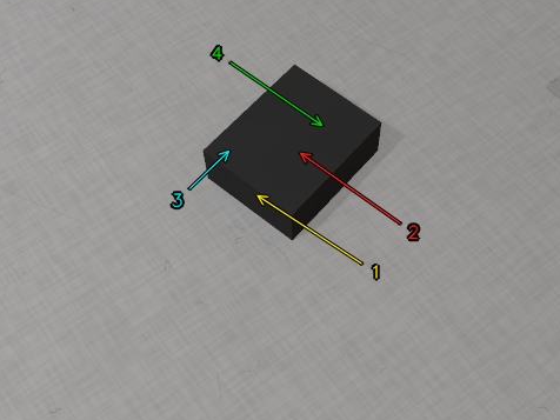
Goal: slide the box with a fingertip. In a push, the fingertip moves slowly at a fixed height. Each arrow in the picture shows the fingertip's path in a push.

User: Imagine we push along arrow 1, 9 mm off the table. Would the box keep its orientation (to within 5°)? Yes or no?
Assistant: No
